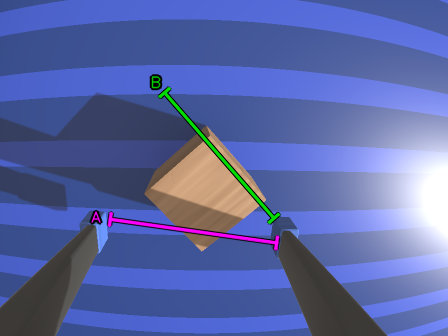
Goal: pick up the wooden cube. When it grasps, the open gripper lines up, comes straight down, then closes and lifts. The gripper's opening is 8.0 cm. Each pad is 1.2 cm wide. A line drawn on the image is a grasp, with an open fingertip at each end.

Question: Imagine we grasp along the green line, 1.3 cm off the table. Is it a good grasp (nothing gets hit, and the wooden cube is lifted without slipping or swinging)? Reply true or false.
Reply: true
